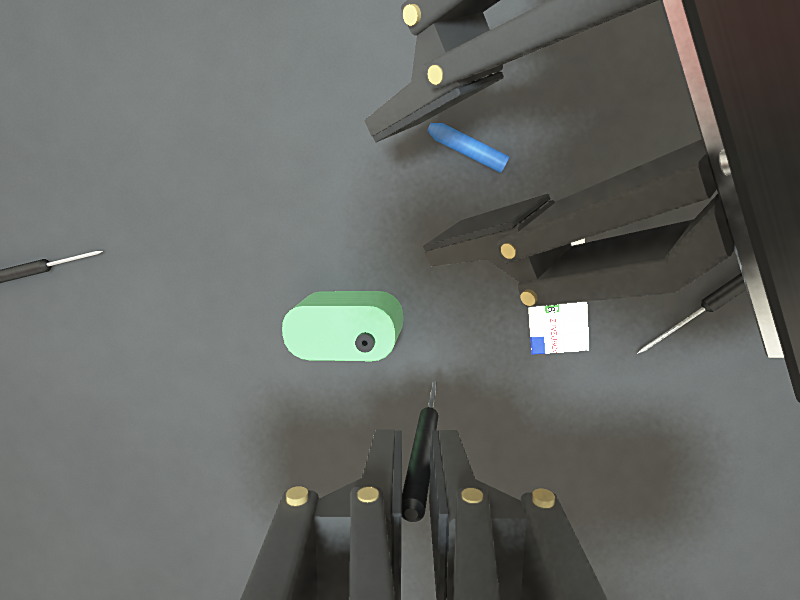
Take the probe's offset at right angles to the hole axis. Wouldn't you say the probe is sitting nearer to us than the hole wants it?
No
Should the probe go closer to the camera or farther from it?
Closer
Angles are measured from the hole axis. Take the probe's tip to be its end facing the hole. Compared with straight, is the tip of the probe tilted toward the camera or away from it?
The tip is tilted 3° away from the camera.
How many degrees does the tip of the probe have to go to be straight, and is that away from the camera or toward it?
3°, toward the camera
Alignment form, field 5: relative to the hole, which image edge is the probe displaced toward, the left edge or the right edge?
Right edge
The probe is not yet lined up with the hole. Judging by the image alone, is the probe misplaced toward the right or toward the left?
Toward the right
